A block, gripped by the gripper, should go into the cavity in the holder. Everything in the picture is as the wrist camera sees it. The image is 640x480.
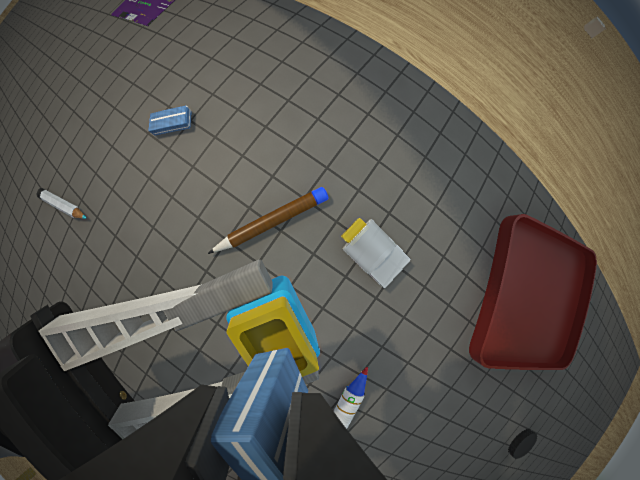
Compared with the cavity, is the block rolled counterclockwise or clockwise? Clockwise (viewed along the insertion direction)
Clockwise
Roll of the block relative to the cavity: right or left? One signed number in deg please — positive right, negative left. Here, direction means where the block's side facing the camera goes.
4
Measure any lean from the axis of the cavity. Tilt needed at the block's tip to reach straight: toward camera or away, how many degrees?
Toward, 2°
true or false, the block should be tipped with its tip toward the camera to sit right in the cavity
true
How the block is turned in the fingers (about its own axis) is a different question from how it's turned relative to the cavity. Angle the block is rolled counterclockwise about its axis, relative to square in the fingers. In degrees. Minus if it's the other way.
19
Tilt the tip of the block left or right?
Left
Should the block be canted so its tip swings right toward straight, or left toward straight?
Left
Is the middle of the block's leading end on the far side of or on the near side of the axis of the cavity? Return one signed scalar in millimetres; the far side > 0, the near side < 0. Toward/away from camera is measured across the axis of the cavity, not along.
5.7
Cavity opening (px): (274, 352)
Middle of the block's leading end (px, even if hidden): (282, 372)
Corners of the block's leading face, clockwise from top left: (258, 354), (287, 348), (305, 388), (278, 392)
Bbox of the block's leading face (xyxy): [258, 348, 305, 392]
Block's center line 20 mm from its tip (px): (264, 418)
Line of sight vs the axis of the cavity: 34°
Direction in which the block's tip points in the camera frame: [0.11, -0.15, 0.98]
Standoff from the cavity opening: 2.6 mm
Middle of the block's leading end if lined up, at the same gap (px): (274, 357)
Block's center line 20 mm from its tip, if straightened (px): (285, 421)
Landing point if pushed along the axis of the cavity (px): (282, 367)
